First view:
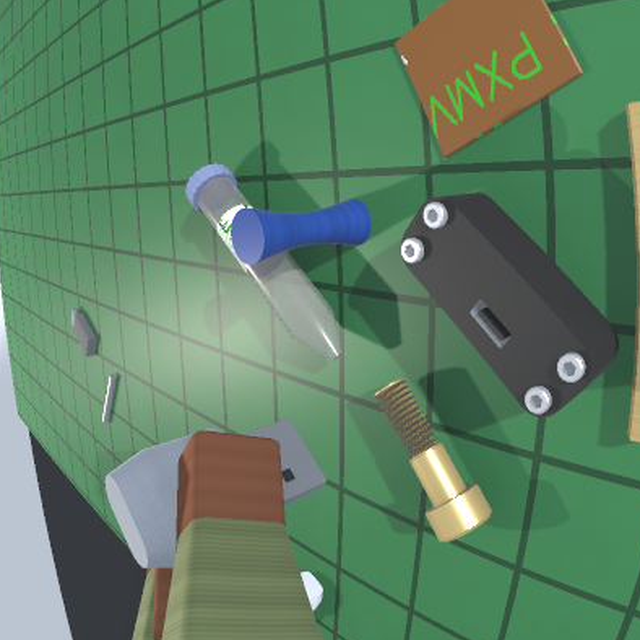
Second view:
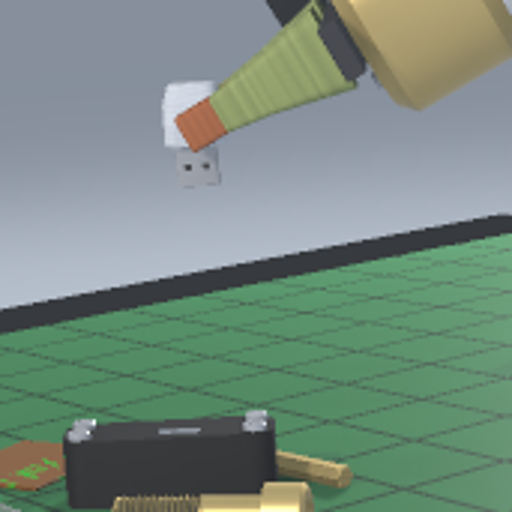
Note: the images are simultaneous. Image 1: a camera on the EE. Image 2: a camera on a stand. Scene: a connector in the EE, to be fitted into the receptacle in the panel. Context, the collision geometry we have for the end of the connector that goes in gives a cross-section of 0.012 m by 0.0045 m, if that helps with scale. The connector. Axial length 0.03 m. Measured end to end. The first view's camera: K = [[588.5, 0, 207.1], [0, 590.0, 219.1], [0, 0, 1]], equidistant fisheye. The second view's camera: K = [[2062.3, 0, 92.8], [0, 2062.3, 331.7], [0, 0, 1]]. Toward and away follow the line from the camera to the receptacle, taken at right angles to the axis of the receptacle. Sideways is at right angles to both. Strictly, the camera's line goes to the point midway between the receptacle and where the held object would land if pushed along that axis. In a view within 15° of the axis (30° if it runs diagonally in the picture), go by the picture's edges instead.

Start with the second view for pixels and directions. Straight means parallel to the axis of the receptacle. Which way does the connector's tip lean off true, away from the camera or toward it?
Away

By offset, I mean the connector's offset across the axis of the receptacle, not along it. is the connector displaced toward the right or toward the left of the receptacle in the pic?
toward the right

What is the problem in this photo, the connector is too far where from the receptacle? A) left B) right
B

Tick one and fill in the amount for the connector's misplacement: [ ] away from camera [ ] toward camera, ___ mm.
Away from camera, 3 mm
